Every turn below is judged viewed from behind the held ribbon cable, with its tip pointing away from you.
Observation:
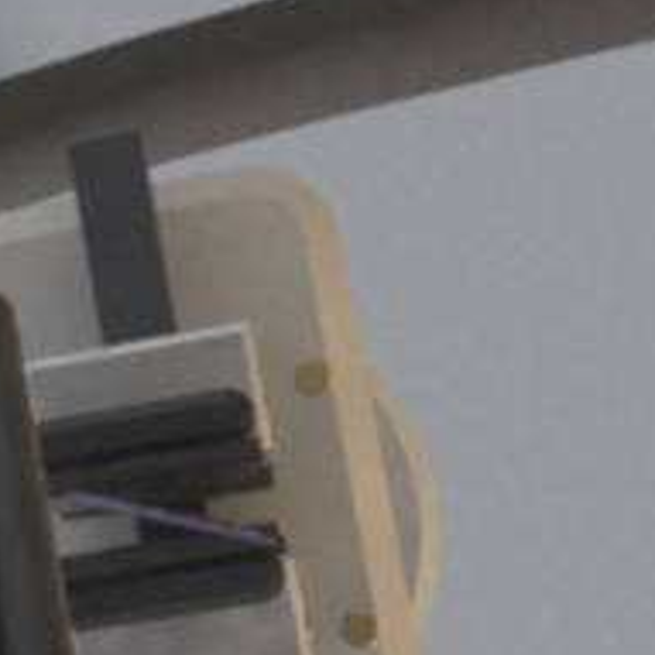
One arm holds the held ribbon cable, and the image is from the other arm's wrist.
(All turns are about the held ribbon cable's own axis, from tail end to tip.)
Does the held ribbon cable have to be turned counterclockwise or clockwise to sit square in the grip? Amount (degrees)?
Clockwise, 23°
